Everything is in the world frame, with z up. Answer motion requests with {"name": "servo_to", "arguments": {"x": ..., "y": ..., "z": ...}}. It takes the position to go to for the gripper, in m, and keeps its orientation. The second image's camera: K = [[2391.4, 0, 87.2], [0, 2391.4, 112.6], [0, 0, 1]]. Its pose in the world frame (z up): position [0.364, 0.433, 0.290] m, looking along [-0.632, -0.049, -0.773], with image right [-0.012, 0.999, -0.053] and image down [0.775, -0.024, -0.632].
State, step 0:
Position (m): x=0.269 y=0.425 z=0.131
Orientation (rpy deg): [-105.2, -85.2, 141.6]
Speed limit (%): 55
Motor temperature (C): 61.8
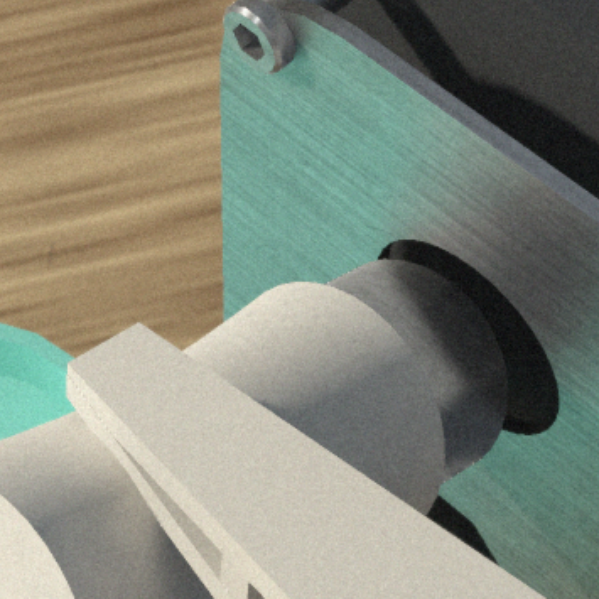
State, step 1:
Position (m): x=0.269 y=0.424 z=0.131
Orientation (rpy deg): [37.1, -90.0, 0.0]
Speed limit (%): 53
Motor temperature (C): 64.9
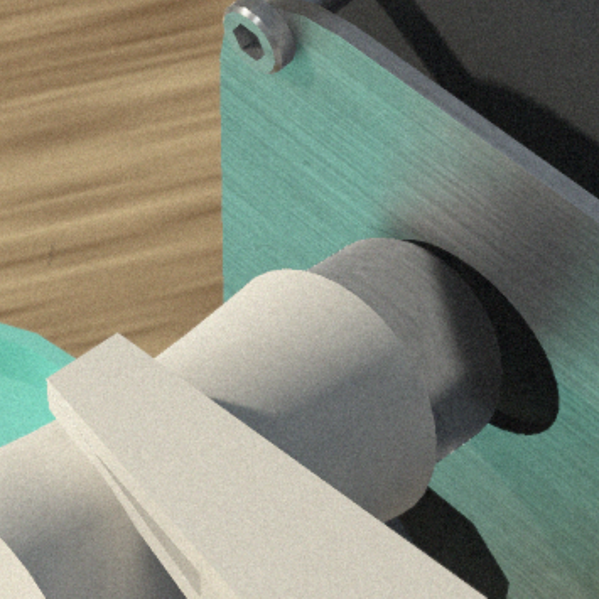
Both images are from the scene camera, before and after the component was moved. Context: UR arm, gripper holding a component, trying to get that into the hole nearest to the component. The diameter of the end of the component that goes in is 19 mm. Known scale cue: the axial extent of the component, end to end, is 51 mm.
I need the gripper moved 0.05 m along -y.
{"name": "servo_to", "arguments": {"x": 0.269, "y": 0.374, "z": 0.131}}
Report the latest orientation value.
[37.1, -90.0, 0.0]
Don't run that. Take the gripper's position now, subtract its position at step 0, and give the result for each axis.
x=0.000 y=-0.001 z=0.000
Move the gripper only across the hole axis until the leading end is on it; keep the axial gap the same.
{"name": "servo_to", "arguments": {"x": 0.271, "y": 0.426, "z": 0.131}}
